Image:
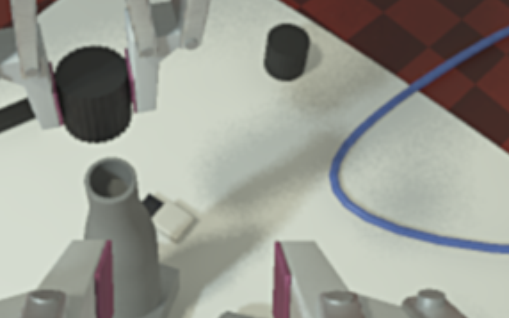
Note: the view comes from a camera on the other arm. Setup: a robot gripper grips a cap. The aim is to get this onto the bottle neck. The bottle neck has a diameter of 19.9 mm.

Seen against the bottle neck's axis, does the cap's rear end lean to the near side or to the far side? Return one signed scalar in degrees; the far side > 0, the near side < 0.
+5.7

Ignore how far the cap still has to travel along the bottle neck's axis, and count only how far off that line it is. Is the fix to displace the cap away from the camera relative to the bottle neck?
No

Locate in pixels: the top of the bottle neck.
(110, 179)

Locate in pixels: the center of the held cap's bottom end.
(97, 116)

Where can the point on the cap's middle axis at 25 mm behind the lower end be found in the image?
(91, 72)

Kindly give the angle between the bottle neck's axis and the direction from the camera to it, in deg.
30.5 degrees

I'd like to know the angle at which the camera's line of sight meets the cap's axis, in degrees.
41.1 degrees

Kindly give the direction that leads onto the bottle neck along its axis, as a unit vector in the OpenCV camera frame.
[-0.01, 0.50, 0.87]

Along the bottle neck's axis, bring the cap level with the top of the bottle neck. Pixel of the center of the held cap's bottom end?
(98, 118)
